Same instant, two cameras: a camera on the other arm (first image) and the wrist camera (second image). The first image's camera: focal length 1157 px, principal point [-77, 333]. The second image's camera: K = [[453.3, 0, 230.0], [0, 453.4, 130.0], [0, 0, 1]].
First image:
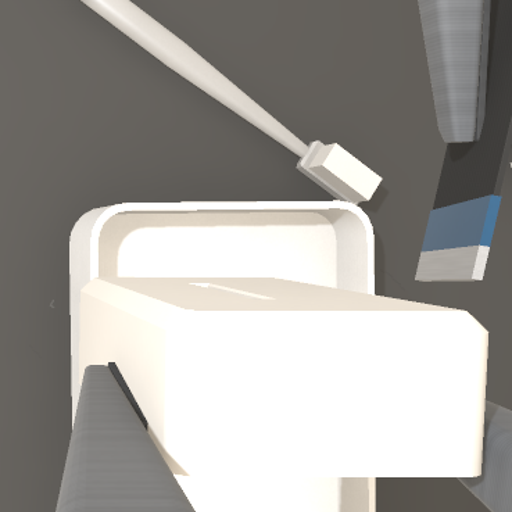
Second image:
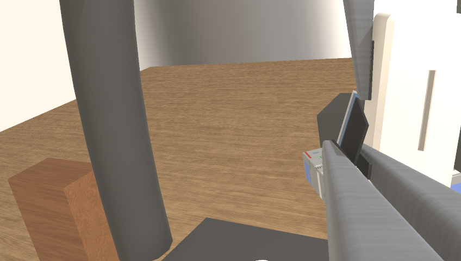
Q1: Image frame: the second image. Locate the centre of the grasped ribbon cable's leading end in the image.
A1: [342, 128]

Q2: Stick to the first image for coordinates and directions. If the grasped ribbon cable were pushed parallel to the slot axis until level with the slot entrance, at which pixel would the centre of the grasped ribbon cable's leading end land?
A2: [444, 288]

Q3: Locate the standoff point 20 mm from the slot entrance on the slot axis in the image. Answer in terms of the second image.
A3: [454, 128]

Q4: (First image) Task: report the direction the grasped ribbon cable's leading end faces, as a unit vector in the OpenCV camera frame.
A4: [-0.19, 0.98, 0.08]

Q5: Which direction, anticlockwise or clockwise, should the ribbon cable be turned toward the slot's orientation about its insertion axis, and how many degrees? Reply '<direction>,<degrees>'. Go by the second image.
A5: anticlockwise,11.1

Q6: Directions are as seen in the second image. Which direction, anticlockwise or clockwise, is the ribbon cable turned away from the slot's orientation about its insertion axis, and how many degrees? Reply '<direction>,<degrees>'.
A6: clockwise,11.1

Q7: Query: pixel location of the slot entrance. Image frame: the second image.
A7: [426, 112]

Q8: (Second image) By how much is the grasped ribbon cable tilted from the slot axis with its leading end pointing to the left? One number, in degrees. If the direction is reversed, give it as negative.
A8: -10.9

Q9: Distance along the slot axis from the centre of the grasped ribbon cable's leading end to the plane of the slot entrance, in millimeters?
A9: 1.0 mm

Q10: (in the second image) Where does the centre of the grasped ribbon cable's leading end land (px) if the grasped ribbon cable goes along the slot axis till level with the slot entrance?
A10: [341, 127]

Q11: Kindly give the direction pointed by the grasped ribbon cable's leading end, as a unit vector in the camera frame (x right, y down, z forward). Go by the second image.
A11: [0.17, -0.31, 0.94]

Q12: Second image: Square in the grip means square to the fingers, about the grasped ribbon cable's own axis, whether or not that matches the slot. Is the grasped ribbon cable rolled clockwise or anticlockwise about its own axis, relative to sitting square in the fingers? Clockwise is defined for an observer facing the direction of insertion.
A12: clockwise

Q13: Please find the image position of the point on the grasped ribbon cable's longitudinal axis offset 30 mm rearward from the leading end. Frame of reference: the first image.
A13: [498, 50]

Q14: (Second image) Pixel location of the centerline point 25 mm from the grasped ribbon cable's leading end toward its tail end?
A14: [347, 153]

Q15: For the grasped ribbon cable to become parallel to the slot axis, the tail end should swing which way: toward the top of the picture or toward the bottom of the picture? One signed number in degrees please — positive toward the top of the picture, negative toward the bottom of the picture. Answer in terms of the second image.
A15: 1.1

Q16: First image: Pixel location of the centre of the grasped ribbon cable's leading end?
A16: [445, 280]

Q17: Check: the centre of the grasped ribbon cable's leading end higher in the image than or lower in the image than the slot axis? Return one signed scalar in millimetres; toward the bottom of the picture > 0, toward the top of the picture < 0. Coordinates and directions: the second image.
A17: 5.7

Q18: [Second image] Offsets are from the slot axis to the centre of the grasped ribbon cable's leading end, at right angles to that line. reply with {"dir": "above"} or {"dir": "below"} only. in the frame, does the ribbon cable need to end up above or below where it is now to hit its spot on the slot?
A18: {"dir": "above"}

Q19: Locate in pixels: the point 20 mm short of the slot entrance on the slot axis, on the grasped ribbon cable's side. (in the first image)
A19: [233, 127]

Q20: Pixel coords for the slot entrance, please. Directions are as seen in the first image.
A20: [228, 290]
